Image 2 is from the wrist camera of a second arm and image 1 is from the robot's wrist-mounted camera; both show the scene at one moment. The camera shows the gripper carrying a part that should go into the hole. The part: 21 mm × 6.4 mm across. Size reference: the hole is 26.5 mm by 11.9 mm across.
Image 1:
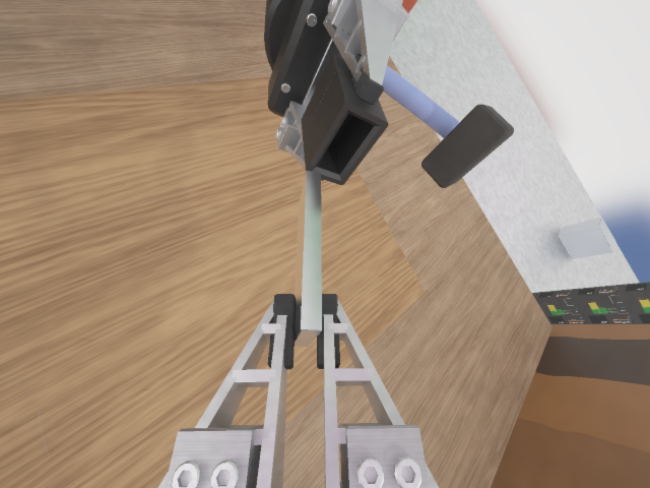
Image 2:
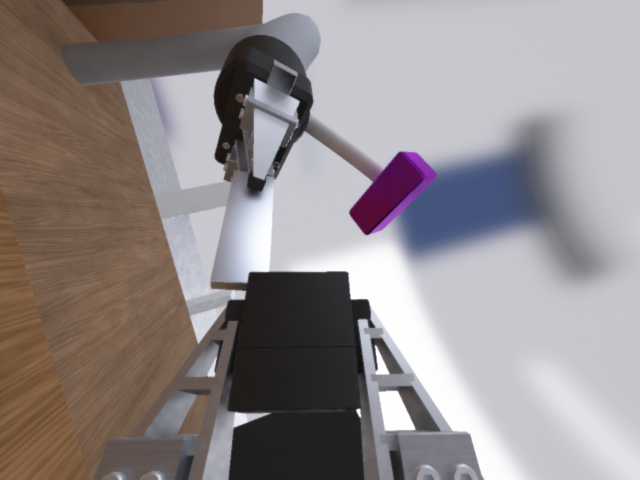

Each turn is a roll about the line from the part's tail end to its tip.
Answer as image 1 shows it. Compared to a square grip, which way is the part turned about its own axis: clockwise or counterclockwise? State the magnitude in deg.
12 degrees clockwise

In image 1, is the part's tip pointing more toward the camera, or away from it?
Away

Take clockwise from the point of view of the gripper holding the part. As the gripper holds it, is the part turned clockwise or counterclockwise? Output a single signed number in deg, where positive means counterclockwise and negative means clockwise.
-12

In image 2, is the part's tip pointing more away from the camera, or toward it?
Toward
